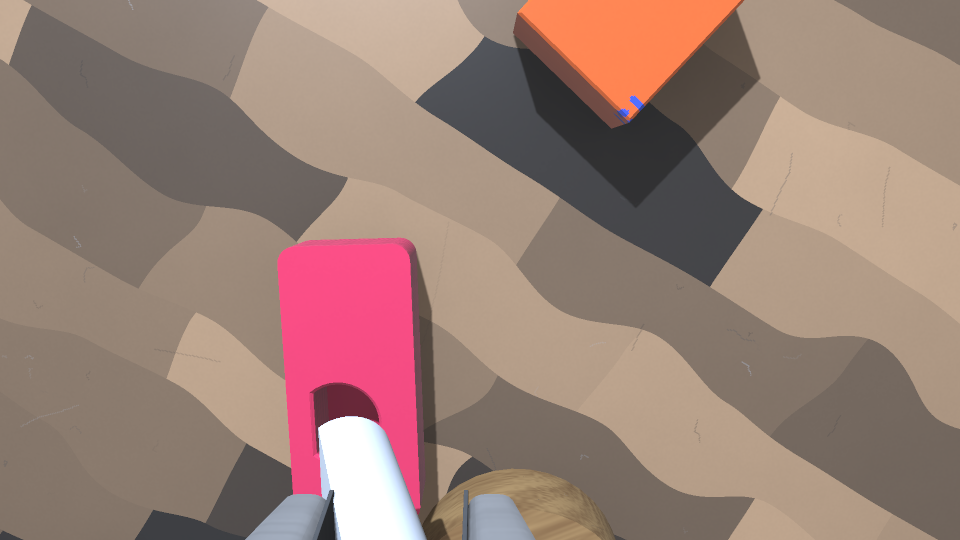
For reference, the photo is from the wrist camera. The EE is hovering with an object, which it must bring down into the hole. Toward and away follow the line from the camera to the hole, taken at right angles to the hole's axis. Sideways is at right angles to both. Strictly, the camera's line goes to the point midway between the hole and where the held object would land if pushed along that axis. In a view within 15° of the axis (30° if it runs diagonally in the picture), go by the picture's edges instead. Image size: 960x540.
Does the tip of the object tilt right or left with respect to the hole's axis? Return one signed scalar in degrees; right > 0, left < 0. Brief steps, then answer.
Tip at (346, 456)
20 mm back along its center line: (364, 526)
If it were straight, that would be at (320, 510)
The difference has a component of 46.8 px right
At about 6.46 px/mm, that's 46.8 / 6.46 = 7.2 mm
Its tail end leans asin(7.2 / 20) = 21° that way, so its tip points left
Answer: -21

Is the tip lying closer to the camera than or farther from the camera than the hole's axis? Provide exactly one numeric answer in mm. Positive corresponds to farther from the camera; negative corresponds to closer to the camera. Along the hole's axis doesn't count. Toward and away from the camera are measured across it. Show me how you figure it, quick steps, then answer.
Tip at (346, 456), hole at (338, 424)
Gap along the axis ≈ 32.9 mm
Pushed straight in, it lands at (374, 398)
Its miss has a component of 39.2 px closer to the camera
Scale that way ≈ 4.17 px/mm
Offset = 39.2 / 4.17 = 9.4 mm
Answer: -9.4

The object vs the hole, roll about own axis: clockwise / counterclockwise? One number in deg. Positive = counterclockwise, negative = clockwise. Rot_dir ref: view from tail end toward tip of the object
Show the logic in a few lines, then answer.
Across its tip, its midline runs from (309, 462) to (381, 451)
Matched to the hole, that would run from (309, 463) to (381, 450)
So it's rolled about 2° clockwise
Answer: -2
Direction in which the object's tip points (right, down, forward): [-0.32, -0.30, 0.90]
